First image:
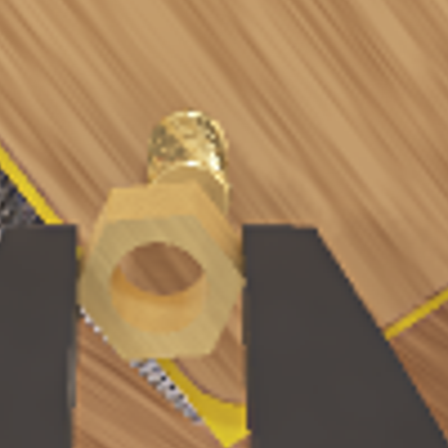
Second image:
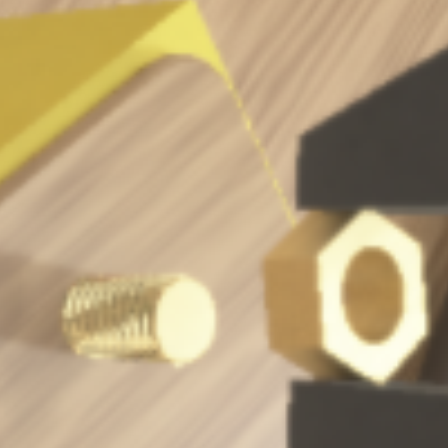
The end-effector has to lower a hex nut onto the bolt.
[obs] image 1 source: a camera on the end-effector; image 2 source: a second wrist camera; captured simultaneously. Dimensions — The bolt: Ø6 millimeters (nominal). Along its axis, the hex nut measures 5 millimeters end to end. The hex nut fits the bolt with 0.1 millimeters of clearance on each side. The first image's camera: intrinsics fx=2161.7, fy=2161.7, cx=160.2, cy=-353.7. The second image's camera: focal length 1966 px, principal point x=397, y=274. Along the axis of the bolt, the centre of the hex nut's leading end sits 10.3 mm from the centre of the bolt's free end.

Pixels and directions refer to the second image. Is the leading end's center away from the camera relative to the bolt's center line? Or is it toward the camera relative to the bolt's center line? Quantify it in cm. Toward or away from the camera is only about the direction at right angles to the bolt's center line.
Away, 0.13 cm

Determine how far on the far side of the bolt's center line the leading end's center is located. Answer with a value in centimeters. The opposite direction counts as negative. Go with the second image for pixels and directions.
0.13
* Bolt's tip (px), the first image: x=188, y=201
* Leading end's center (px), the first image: x=162, y=251
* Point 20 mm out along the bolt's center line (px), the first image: x=193, y=343
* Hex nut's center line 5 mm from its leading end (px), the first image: x=158, y=287
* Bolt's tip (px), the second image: x=185, y=320
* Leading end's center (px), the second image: x=313, y=297
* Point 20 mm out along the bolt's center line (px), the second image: x=415, y=331
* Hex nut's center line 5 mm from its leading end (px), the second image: x=372, y=295
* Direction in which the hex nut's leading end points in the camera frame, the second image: [-0.76, 0.03, 0.65]
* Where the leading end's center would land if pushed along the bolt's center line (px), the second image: x=200, y=293
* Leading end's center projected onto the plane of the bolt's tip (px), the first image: x=162, y=184
